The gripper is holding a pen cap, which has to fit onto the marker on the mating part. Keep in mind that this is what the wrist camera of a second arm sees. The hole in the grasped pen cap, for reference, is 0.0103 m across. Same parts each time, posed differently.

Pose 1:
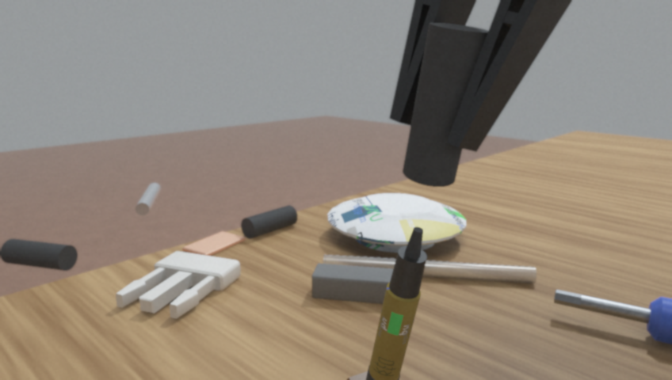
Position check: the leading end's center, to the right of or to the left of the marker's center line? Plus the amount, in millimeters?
0.7 mm left

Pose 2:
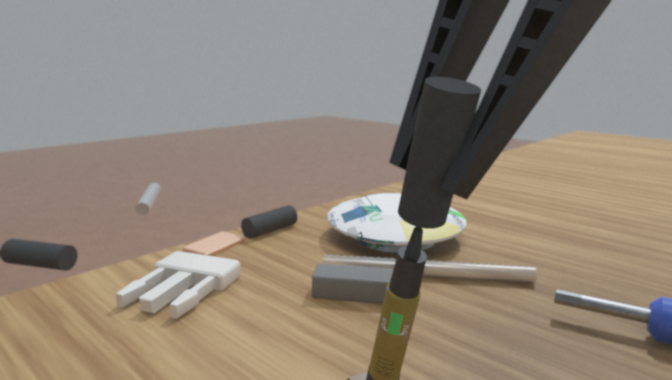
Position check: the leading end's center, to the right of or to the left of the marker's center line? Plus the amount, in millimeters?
0.0 mm

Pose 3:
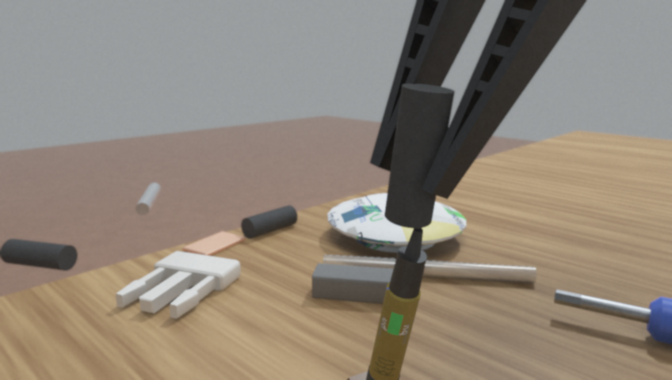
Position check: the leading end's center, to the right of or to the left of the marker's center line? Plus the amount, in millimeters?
3.4 mm left

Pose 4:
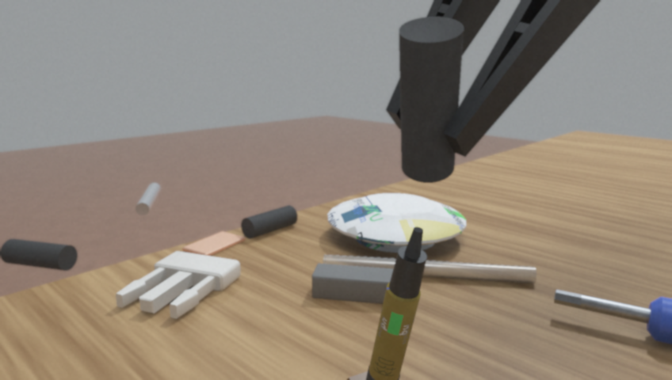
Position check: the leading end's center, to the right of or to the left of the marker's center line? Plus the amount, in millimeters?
1.4 mm left
